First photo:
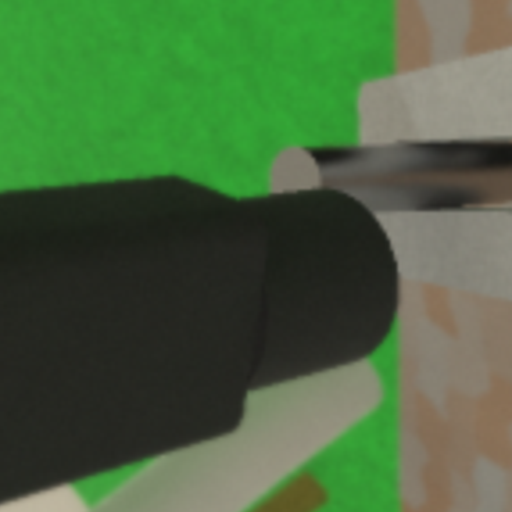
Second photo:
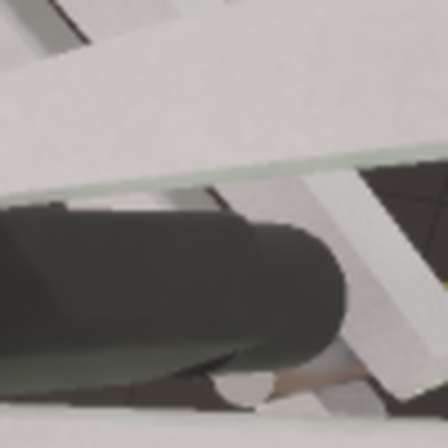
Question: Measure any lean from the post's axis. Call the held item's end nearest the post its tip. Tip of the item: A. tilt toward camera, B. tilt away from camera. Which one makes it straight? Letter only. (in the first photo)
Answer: A
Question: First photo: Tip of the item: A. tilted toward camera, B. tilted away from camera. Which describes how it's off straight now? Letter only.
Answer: B
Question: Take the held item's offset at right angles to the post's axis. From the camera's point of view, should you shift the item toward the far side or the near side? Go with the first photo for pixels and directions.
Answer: The far side
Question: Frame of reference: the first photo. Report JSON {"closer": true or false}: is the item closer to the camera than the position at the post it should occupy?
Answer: {"closer": true}
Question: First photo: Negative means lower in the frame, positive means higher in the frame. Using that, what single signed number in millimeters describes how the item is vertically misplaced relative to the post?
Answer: -8 mm
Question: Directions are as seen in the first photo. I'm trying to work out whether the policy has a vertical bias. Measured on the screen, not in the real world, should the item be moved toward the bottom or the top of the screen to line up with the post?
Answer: Top
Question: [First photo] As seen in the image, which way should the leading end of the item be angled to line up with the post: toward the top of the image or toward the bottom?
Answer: bottom
